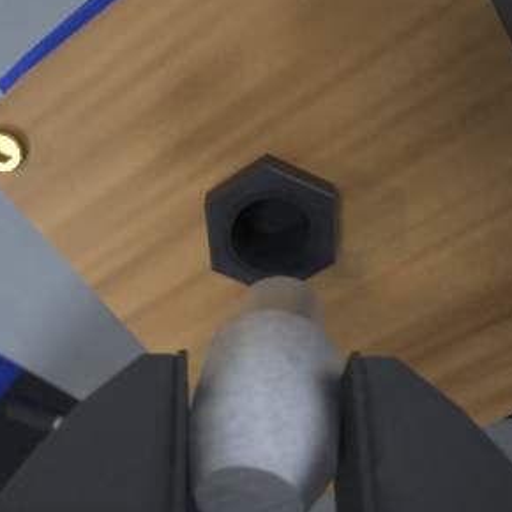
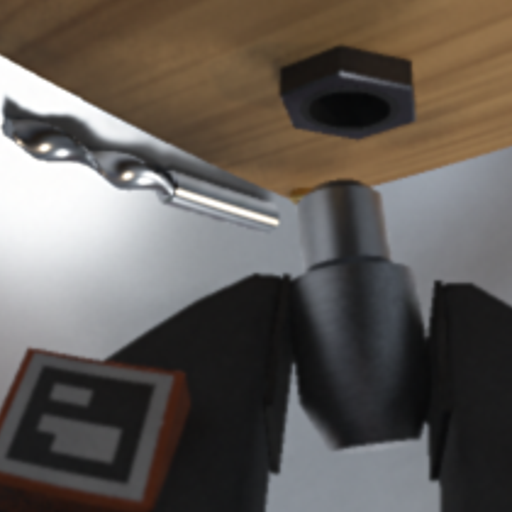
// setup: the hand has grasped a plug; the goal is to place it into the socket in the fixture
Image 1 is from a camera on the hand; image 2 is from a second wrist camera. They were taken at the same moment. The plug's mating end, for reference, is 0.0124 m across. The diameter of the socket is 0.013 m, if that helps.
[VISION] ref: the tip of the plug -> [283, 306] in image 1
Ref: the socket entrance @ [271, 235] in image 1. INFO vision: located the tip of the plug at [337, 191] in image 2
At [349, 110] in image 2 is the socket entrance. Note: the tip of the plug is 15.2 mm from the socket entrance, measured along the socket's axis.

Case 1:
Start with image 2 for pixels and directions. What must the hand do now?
Swing the plug's tail end 7° to the left and 2° away from the viewer, pivoting on its tip. Shift the plug 1.8 mm to the right and 3.6 mm away from the viewer. Then slide it straight in.
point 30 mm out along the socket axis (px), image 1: [274, 343]
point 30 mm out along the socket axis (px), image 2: [351, 295]
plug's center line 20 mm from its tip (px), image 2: [356, 323]
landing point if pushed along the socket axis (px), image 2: [338, 99]
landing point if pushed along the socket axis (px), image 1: [281, 256]
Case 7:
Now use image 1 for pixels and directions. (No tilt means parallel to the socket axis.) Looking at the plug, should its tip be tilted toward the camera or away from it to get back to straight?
away
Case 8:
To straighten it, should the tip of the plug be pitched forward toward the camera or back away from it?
The tip should be pitched back away from the camera.
